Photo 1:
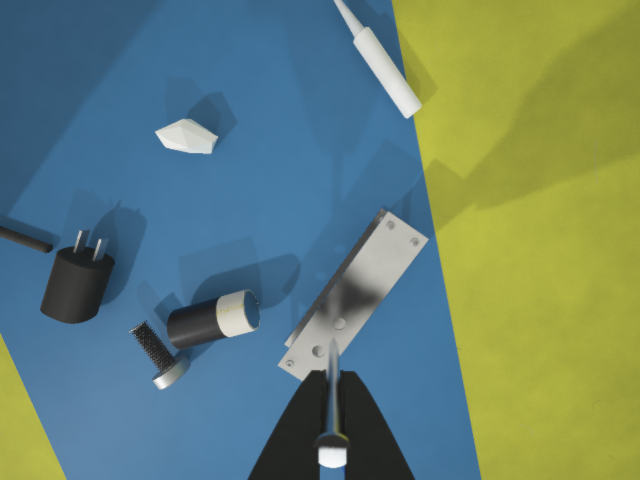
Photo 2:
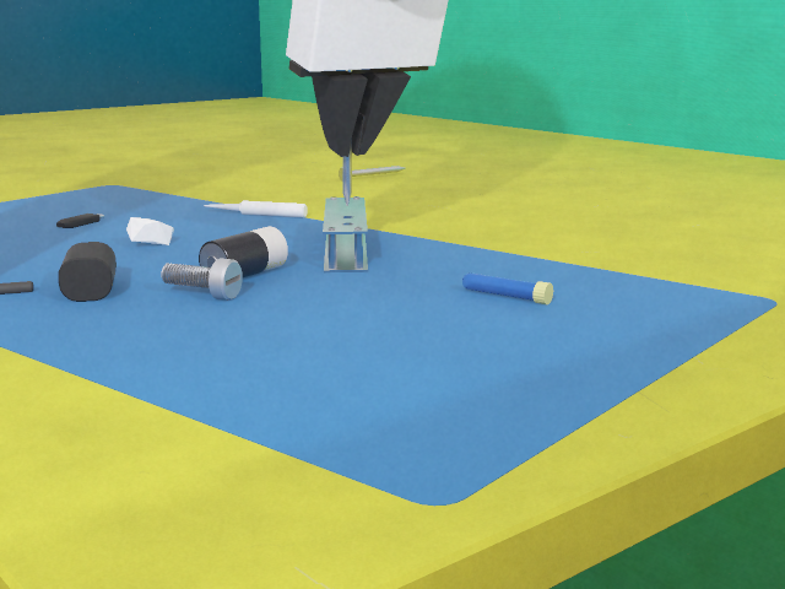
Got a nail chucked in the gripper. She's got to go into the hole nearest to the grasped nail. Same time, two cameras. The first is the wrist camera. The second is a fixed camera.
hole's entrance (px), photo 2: x=347, y=217
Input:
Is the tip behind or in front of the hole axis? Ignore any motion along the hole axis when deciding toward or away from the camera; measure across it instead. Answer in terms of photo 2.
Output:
in front
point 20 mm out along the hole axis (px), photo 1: x=339, y=341
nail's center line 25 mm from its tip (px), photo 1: x=333, y=366
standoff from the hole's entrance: 8.3 mm
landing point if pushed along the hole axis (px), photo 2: x=347, y=218
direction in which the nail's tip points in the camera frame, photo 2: [-0.01, 0.96, 0.30]
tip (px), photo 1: x=333, y=337
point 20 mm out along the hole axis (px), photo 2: x=347, y=186
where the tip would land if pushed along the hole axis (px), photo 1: x=333, y=330
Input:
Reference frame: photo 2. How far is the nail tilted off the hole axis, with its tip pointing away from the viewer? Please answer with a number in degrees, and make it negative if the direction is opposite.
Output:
1
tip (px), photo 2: x=347, y=206
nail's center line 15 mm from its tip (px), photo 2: x=347, y=182
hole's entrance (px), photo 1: x=339, y=323
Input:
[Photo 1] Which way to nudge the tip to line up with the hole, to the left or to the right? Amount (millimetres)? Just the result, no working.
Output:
3.1 mm right
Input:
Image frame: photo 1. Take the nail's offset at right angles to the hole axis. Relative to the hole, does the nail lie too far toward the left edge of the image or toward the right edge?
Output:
It lies too far toward the left edge.
